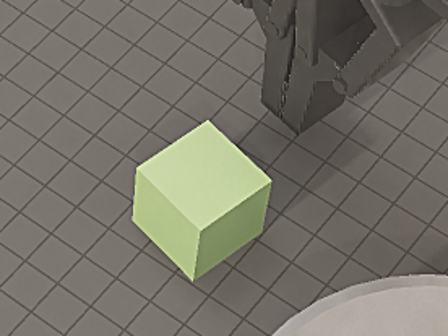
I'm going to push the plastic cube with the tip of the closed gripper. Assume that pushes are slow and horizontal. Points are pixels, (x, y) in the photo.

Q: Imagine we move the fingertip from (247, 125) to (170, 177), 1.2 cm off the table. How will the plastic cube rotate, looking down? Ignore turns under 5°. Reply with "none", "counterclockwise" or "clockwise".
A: counterclockwise
